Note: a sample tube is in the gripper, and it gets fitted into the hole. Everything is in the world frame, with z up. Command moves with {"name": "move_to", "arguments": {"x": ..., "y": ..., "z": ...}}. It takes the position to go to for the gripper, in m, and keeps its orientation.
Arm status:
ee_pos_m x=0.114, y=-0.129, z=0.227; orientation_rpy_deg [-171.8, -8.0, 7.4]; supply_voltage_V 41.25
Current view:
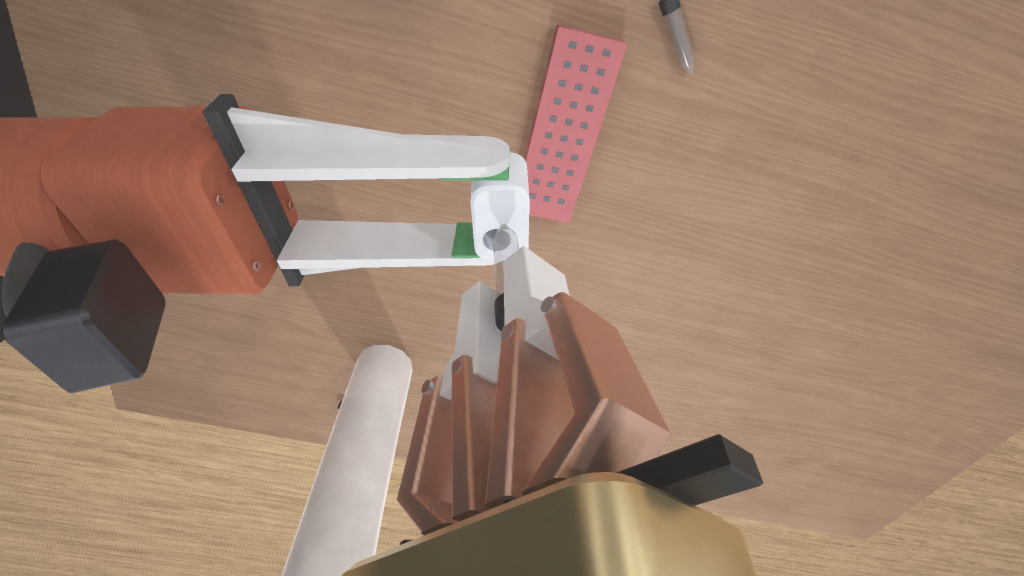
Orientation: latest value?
[-171.8, -8.0, 7.4]
